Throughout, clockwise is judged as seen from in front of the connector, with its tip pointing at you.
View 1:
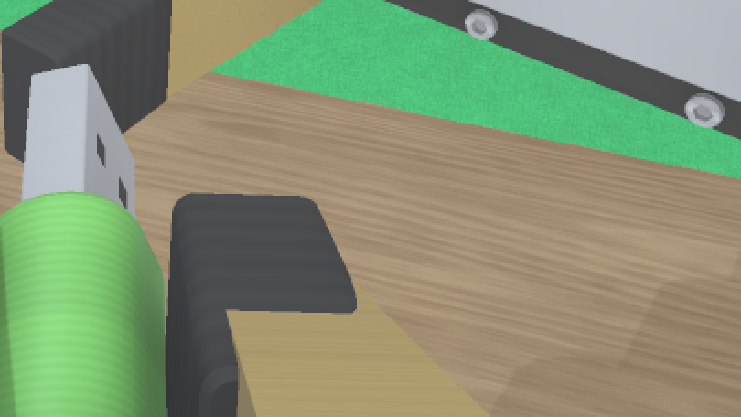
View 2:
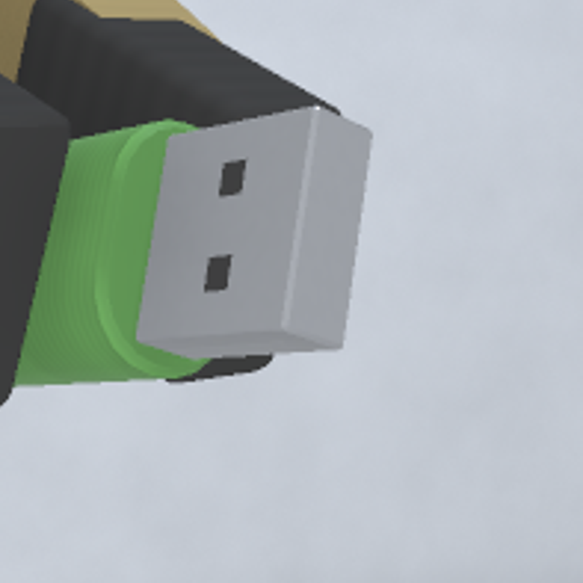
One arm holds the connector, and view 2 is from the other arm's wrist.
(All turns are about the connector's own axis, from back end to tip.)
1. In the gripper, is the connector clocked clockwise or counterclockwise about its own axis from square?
Clockwise
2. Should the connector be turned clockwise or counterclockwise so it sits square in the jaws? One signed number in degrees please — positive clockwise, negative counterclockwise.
-20
